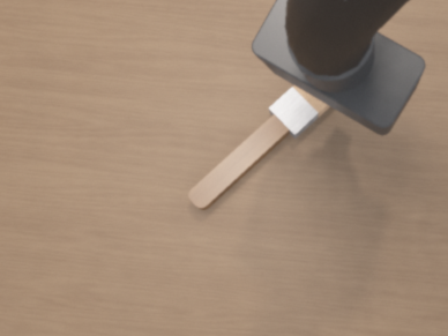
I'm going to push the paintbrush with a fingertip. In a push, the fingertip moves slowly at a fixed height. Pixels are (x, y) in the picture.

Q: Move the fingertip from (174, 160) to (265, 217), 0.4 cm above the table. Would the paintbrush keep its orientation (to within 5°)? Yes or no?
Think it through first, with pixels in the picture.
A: In the picture, it goes mostly right.
The center of mass is at (279, 126).
The push's line passes below the center of mass.
Pushing right, below the center of mass, turns it counterclockwise.
Answer: No
